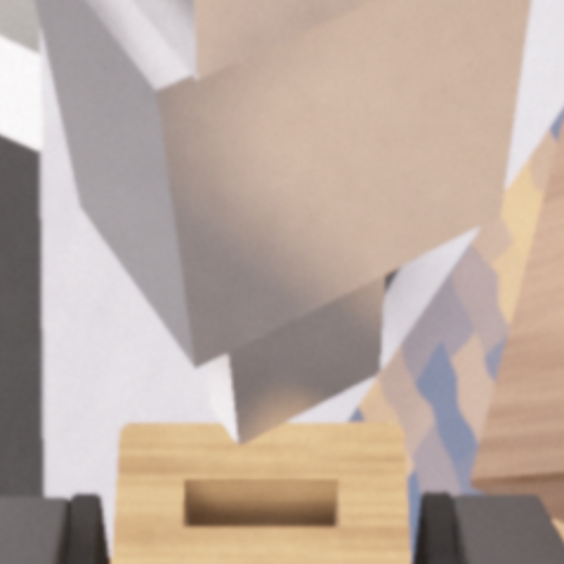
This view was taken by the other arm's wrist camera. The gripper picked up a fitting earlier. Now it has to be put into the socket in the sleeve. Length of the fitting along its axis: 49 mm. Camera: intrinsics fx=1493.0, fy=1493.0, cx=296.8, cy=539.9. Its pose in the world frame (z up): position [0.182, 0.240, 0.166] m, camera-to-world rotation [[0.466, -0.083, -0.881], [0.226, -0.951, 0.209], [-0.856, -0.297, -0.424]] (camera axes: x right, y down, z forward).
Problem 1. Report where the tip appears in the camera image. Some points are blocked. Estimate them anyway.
(296, 392)

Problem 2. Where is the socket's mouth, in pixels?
(261, 503)

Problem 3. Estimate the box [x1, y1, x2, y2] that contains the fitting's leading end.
[215, 341, 376, 445]

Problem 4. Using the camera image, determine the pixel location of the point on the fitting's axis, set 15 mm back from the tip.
(288, 200)

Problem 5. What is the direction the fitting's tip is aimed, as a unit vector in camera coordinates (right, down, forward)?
[0.02, 0.49, 0.87]

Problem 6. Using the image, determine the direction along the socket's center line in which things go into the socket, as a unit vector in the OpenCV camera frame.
[-0.02, 0.48, 0.88]

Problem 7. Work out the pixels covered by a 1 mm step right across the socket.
16.5

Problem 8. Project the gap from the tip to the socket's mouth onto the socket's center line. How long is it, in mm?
12.0 mm

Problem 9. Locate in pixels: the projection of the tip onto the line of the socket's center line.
(260, 390)

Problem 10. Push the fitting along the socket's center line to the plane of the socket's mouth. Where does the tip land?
(293, 505)

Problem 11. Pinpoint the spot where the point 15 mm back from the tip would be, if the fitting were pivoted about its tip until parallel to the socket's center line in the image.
(301, 202)

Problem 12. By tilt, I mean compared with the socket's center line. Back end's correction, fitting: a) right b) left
a

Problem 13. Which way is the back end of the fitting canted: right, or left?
It's canted left.

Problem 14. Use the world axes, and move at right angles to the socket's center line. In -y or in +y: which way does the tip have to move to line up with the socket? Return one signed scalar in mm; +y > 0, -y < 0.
-0.3

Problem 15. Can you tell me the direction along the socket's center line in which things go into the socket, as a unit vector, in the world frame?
[-0.82, -0.28, -0.50]

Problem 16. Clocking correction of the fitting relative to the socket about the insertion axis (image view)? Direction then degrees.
CW 31 deg

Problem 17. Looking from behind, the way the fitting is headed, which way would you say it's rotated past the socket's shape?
Counterclockwise.

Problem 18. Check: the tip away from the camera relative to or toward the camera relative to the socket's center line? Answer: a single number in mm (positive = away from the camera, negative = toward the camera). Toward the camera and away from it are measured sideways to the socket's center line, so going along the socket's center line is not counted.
-0.1

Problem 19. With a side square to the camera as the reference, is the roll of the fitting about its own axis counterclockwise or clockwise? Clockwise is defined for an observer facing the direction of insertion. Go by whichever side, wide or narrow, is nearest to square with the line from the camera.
Counterclockwise

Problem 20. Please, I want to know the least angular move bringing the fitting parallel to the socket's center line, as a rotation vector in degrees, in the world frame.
[-1, 2, 0]
